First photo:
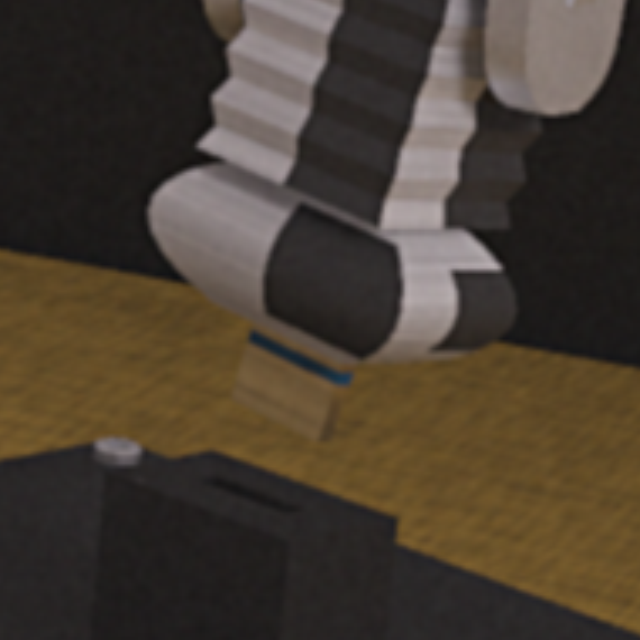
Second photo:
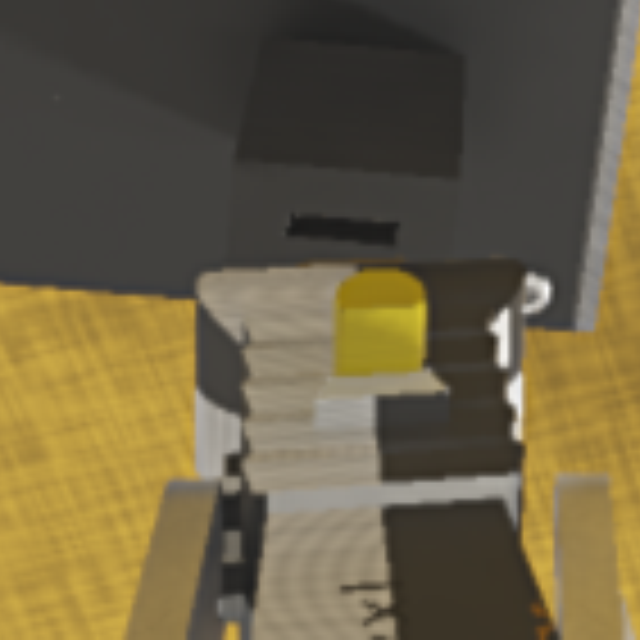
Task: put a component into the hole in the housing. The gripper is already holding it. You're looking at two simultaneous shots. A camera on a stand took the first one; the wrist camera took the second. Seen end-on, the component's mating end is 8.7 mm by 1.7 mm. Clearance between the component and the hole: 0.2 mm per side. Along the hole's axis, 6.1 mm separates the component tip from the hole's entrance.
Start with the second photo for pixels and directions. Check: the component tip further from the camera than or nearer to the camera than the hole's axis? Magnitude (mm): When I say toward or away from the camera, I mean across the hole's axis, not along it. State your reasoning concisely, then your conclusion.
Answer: The second photo: leading end at (351, 268), hole at (341, 230)
The first photo: leading end at (280, 420), hole at (250, 494)
Let g be the gap along the axis, d the offset away from the second photo's camera, and s the offset to the right in the second photo
s ≈ 1.2 mm
In the second photo it looks 2.8 mm out along the axis: 0.61 g + 0.79 d = 2.8
In the first photo it looks 5.8 mm out along the axis: 0.96 g - 0.22 d - 0.2 s = 5.8
Solving: g = 6.0 mm, d = -1.1 mm
So: 1.1 mm nearer
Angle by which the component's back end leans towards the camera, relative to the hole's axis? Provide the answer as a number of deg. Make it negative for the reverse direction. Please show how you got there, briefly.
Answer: Leading end at (351, 268)
30 mm back along its center line: (377, 522)
If it were straight, that would be at (312, 577)
The difference has a component of 53.8 px nearer to the camera
At about 12.26 px/mm, that's 53.8 / 12.26 = 4.4 mm
Its back end leans asin(4.4 / 30) = 8° that way, so its leading end points further from the camera
So: 8
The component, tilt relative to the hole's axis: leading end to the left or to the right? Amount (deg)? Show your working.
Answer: Leading end at (351, 268)
30 mm back along its center line: (377, 522)
If it were straight, that would be at (312, 577)
The difference has a component of 56.6 px to the right
At about 15.39 px/mm, that's 56.6 / 15.39 = 3.7 mm
Its back end leans asin(3.7 / 30) = 7° that way, so its leading end points to the left
So: 7° left
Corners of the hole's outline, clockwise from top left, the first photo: (196, 479), (215, 475), (305, 508), (285, 513)
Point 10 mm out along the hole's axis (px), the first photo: (262, 369)
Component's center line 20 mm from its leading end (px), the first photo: (357, 174)
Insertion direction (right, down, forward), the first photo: [-0.04, 0.97, 0.24]
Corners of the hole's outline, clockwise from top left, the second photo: (288, 215), (396, 224), (394, 245), (286, 236)
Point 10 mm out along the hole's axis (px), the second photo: (330, 312)
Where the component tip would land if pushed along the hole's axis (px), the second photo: (357, 220)
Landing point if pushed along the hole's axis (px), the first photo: (272, 496)
